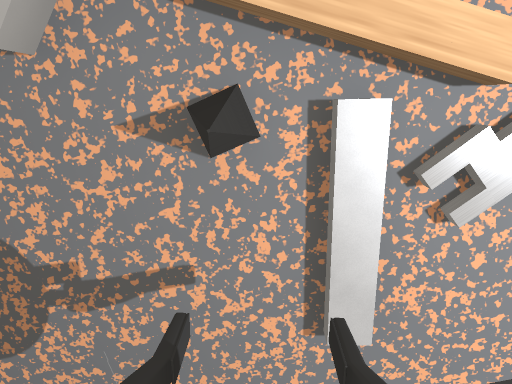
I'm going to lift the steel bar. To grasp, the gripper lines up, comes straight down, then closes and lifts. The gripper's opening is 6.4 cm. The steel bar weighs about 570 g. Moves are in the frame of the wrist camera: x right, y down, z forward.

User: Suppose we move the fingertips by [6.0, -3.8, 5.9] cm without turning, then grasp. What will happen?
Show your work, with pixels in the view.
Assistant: Open fingertips: [302, 228] and [404, 231]
Their height above the table: 1.0 cm
Way in: clear.
The fingers overlap it by 0.6 cm from their tips.
Width at the pads: 3.0 cm
Once gripped, the pads press on it head-on.
Weight: about 570 g
Center of mass: [353, 230], 0.1 cm horizontally from the middle of where it's gripped
The pads can hold that.
Answer: It's held firmly, and lifts cleanly.

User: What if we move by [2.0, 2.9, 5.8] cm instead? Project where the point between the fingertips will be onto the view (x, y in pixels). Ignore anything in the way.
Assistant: [290, 336]

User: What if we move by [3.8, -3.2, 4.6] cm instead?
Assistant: [322, 241]

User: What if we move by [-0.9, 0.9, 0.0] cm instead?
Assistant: [239, 346]
